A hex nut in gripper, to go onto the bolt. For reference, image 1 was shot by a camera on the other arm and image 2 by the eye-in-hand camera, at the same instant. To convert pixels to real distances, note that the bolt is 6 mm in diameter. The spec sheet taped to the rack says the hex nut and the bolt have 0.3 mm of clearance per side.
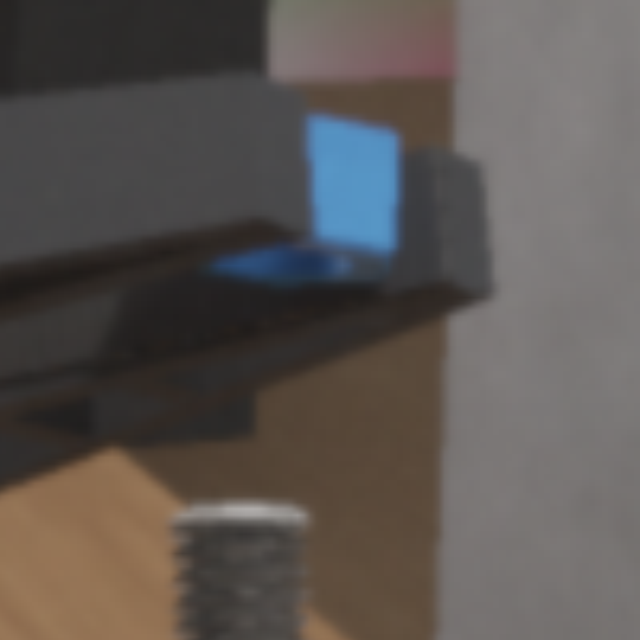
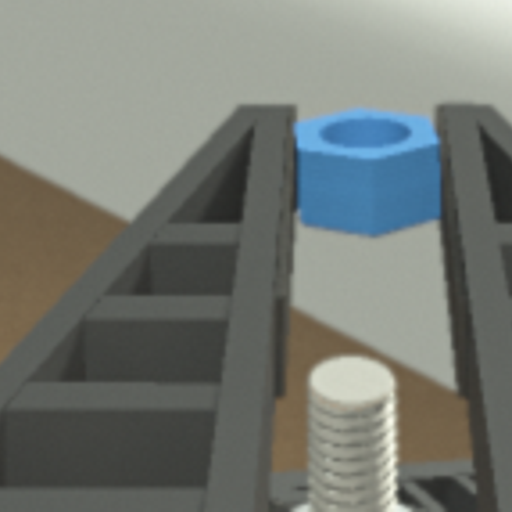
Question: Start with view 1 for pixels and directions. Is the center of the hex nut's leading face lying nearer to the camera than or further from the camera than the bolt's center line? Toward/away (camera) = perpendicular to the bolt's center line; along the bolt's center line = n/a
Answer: nearer
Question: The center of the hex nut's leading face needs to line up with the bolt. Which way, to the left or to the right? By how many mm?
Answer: left, 1.8 mm
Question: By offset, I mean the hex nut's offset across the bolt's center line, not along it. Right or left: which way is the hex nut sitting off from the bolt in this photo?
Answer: right
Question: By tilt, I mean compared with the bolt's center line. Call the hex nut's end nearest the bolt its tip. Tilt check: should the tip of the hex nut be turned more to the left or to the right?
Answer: right
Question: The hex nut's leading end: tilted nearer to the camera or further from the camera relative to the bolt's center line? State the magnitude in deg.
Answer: further, 2.0°
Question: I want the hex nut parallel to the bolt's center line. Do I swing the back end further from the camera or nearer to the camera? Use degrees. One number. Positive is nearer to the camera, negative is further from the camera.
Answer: -2.0
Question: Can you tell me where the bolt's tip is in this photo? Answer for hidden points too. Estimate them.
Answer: (238, 516)
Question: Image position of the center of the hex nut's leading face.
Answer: (275, 261)
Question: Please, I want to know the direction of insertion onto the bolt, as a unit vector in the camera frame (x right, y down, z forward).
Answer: [0.01, 0.90, -0.43]
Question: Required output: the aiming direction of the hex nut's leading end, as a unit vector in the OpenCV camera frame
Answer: [-0.07, 0.92, -0.39]
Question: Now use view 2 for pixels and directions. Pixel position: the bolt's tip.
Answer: (351, 379)
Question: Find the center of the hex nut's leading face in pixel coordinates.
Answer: (367, 209)
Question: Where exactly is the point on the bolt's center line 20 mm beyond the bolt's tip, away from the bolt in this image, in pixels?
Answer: (348, 80)
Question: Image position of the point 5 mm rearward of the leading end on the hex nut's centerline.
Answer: (365, 134)
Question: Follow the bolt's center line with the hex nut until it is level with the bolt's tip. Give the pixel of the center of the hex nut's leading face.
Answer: (368, 354)
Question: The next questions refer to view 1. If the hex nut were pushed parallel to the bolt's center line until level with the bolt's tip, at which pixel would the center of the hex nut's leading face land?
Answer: (282, 505)
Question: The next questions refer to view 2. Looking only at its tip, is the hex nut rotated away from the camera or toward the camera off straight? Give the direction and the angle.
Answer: Toward the camera, 5.2°
